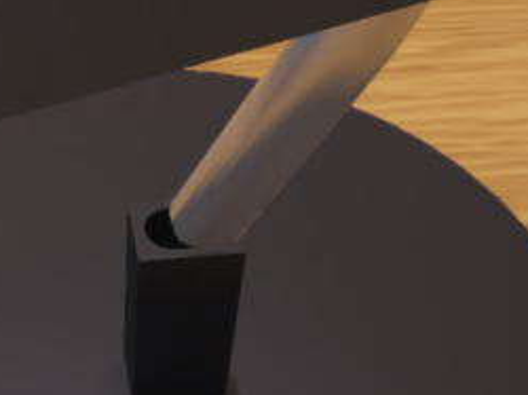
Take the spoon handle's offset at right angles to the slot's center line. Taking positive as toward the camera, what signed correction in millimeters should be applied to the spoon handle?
-7.1 mm
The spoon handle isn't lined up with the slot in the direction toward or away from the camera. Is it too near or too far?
Too near
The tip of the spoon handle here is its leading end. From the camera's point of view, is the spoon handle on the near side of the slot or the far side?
The near side.
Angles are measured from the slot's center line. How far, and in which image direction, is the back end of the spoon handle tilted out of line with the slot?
22.2° to the right
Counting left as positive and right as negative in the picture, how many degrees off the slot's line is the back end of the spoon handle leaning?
-22.2°
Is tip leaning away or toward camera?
away
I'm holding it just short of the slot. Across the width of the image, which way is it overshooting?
To the right.
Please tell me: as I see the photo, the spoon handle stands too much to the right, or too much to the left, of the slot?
Too much to the right
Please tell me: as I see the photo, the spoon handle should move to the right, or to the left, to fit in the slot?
To the left
